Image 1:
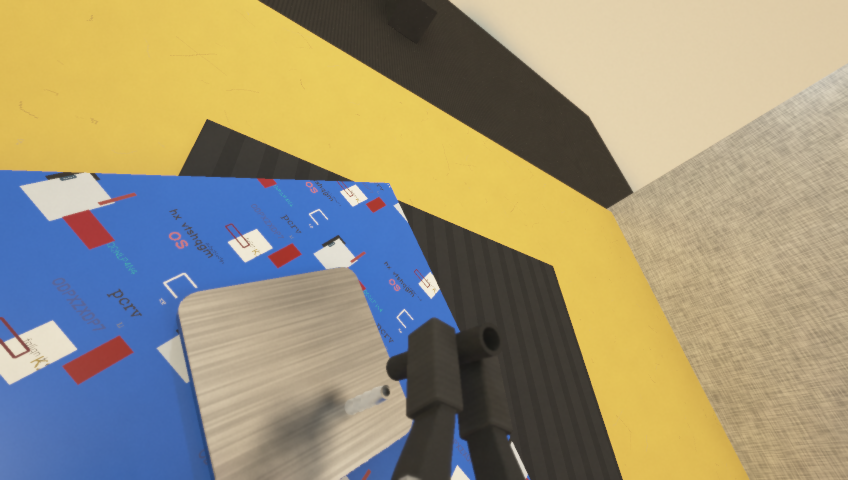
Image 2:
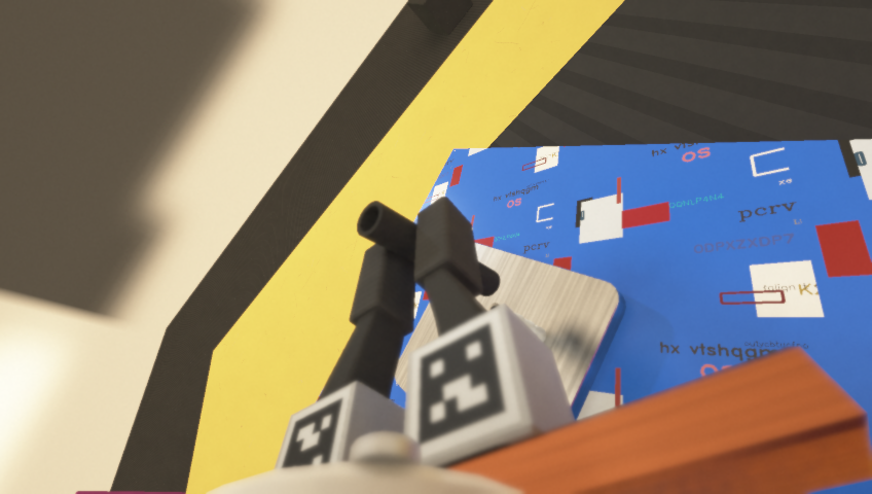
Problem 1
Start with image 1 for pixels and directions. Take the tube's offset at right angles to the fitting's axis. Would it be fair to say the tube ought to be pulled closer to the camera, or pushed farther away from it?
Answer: pulled
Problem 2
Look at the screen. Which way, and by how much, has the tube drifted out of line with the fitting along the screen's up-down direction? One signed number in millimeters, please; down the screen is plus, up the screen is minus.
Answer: -6.0 mm
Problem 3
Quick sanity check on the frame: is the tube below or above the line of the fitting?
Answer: Above
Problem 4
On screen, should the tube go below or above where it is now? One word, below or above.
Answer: below
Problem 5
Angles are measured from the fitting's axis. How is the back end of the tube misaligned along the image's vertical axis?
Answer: Tilted down
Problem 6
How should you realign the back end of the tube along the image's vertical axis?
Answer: Tilt it up
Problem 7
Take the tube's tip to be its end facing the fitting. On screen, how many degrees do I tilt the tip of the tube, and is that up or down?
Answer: 5°, down
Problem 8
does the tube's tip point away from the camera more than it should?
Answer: yes
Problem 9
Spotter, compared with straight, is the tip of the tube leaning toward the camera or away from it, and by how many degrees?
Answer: Away from the camera, 3°
